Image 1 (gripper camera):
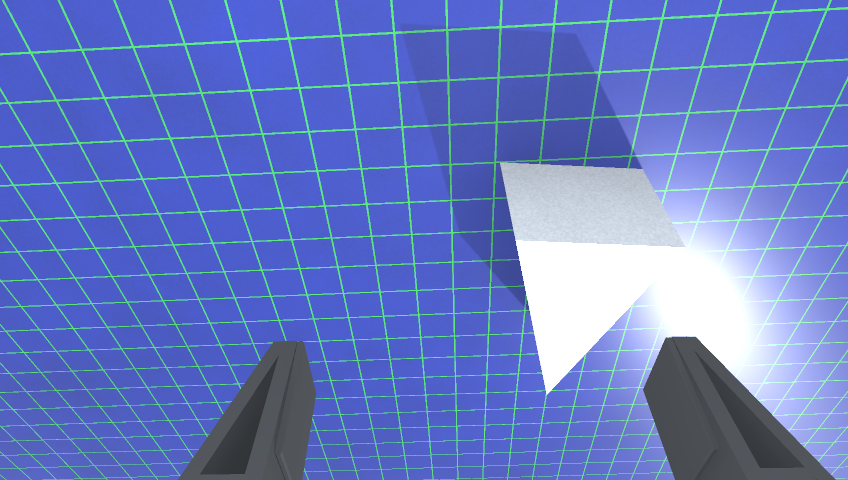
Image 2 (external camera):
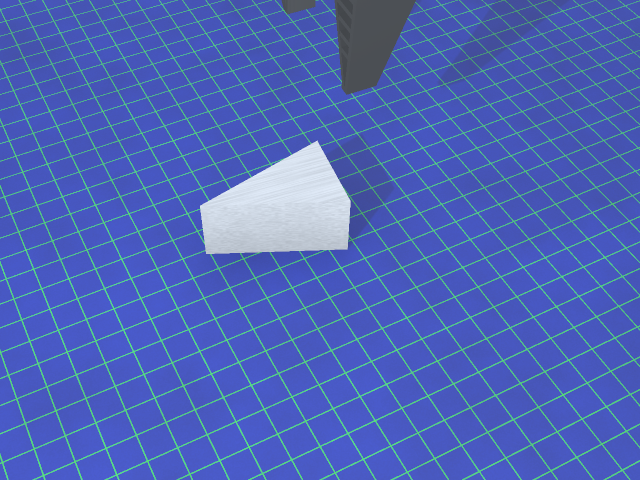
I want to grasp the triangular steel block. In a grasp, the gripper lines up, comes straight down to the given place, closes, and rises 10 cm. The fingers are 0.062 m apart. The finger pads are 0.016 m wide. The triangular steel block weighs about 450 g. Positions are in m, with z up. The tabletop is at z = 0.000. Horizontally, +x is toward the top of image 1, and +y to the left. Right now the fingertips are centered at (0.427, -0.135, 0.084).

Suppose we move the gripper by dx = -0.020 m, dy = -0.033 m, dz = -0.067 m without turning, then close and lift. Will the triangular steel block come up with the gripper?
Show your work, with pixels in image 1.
Open fingertips: (465, 220) and (674, 217)
Their height above the table: 0.017 m
Way in: clear.
The fingers overlap it by 0.020 m from their tips.
Width at the pads: 0.044 m
Once gripped, the pads press on it about 10° from head-on.
Weight: about 450 g
Center of mass: (566, 260), 0.018 m horizontally from the middle of where it's gripped
The pads can hold that.
Answer: Yes
